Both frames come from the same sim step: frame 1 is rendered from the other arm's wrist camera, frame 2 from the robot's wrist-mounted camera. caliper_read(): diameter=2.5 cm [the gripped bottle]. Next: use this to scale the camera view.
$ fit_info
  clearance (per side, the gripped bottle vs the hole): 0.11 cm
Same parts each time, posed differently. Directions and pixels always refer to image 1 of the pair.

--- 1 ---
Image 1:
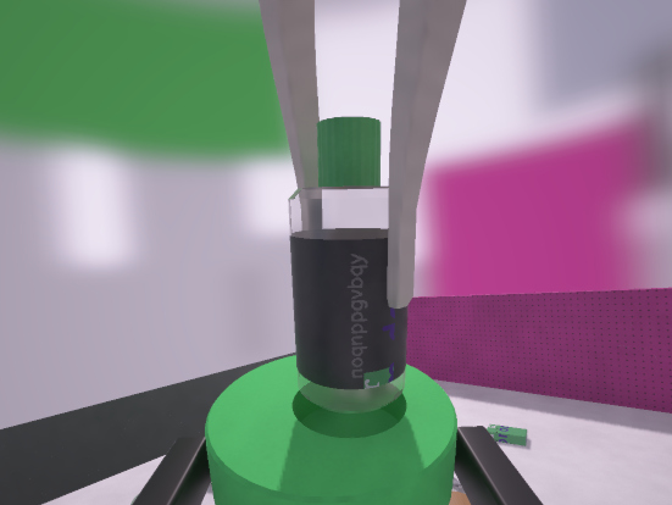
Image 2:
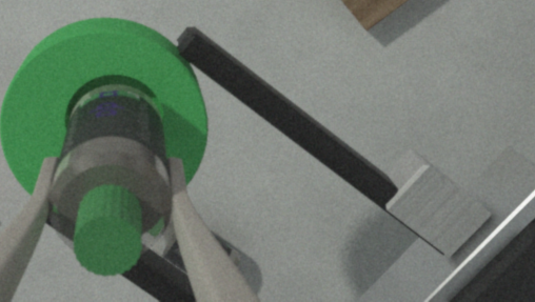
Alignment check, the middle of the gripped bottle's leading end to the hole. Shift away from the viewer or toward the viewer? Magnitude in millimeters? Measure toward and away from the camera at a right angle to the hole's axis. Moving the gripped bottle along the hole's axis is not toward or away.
0 mm

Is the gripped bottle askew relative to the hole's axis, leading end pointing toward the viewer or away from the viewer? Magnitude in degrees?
0.0 deg
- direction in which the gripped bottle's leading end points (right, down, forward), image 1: [0.02, 0.97, 0.26]

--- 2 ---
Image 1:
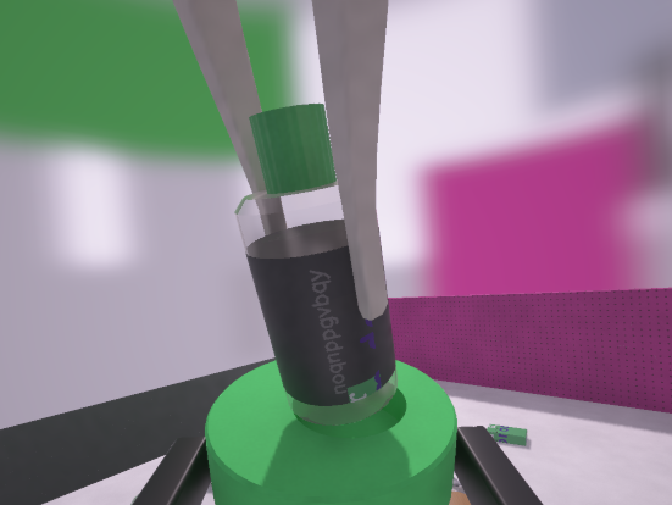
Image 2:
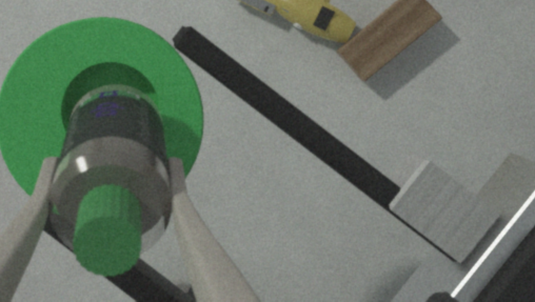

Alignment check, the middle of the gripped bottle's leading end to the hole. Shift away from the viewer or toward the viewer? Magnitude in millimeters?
away, 4 mm

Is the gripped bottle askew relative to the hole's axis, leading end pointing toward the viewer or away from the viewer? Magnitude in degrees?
away, 8.0 deg
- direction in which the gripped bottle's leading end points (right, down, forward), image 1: [0.17, 0.91, 0.38]

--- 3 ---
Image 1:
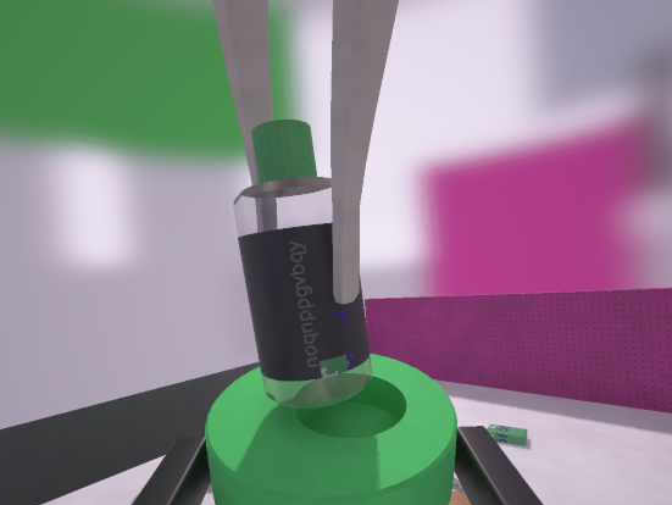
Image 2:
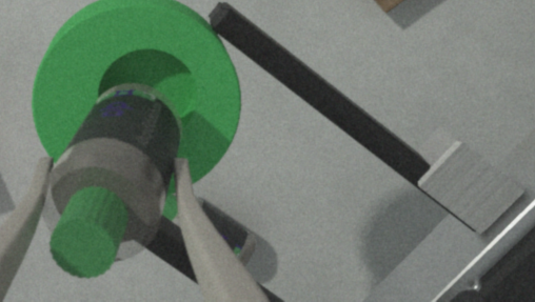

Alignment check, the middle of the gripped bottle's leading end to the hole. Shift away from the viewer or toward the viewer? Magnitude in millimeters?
away, 1 mm

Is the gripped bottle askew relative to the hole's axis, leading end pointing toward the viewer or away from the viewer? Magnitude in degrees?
toward, 7.6 deg
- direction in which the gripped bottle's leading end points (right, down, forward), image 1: [0.14, 0.98, 0.13]

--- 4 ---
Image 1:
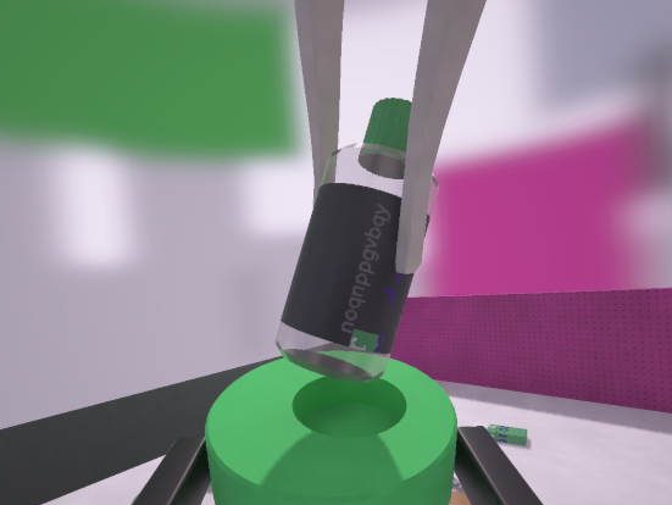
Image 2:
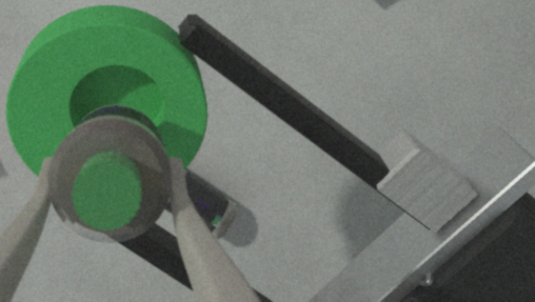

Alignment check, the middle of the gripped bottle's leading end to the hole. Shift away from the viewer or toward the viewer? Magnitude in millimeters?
away, 4 mm

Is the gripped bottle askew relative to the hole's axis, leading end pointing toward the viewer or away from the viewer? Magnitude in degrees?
toward, 14.8 deg
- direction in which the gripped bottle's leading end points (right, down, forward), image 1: [-0.28, 0.96, 0.00]

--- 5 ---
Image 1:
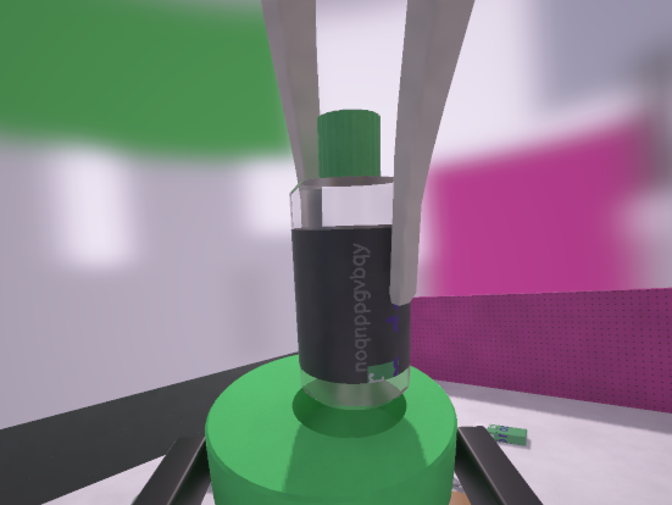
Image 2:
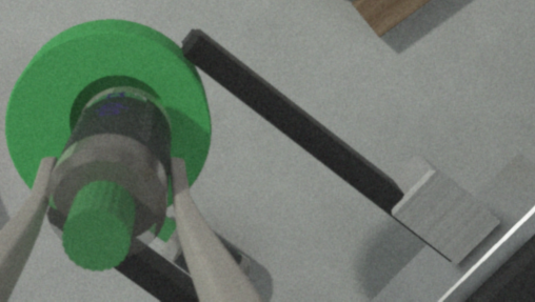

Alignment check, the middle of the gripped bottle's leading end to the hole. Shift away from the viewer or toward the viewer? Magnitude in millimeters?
away, 2 mm

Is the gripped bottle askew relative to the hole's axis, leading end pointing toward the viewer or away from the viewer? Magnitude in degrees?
toward, 2.7 deg
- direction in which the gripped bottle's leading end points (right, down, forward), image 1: [0.03, 0.98, 0.21]

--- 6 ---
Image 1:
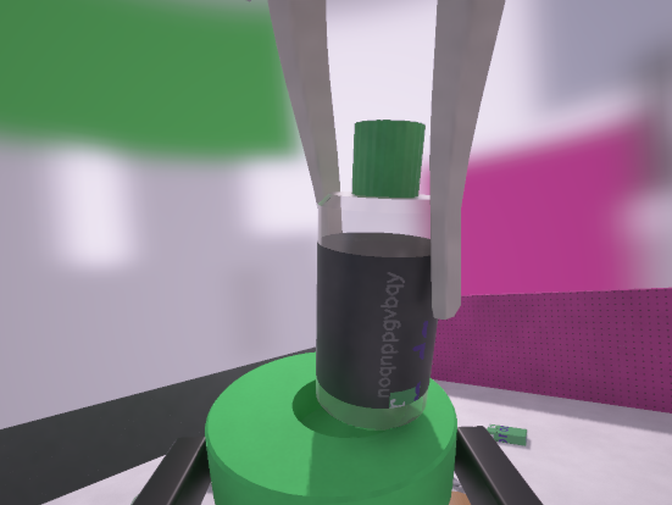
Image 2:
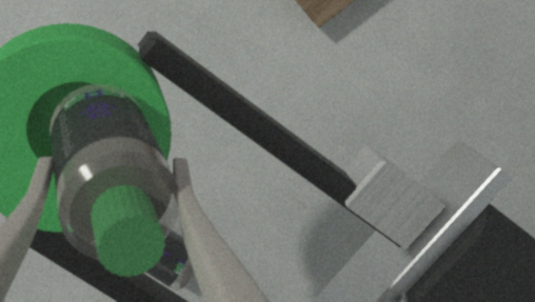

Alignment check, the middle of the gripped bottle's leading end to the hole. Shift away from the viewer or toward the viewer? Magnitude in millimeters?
away, 3 mm

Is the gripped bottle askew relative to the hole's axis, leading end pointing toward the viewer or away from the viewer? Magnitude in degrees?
away, 3.9 deg
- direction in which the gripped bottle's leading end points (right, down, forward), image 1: [-0.03, 0.95, 0.32]
